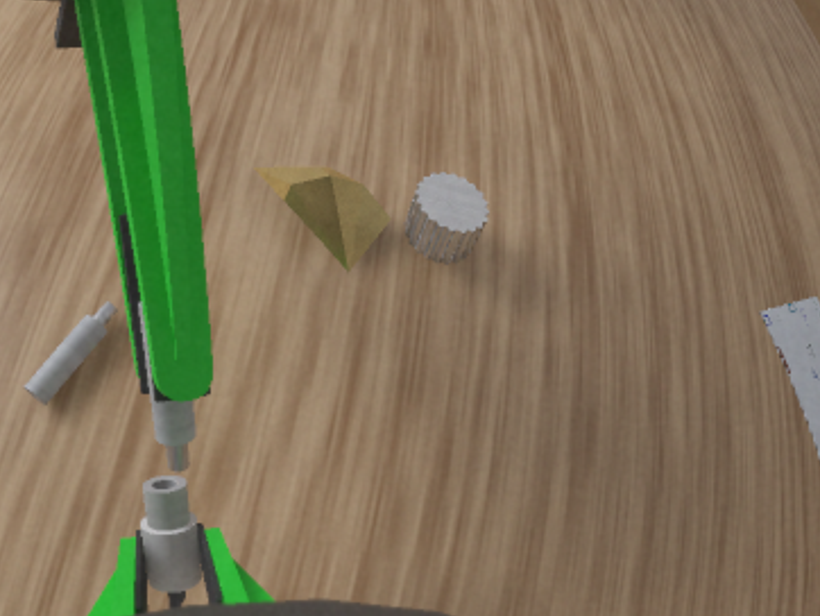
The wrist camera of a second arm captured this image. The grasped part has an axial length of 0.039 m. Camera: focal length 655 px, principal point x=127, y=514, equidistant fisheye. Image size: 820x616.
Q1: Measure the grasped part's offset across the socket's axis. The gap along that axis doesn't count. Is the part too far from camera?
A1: Yes
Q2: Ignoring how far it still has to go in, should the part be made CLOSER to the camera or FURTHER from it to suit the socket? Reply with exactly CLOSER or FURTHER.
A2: CLOSER
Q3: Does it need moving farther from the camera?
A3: No.
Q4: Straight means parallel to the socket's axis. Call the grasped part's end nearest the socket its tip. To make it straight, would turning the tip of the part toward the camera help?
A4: Yes
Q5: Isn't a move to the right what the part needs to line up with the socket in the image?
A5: No
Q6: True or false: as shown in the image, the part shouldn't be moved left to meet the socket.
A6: False
